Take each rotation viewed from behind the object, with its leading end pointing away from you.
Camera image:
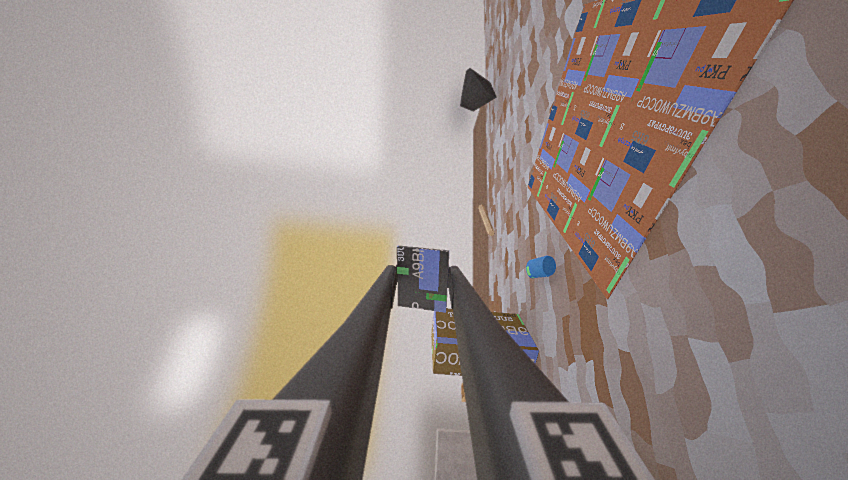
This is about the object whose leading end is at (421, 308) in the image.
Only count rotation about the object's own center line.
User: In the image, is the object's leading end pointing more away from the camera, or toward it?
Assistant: Away
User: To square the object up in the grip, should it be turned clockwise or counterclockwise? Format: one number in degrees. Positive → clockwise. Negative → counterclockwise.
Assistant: -11.4
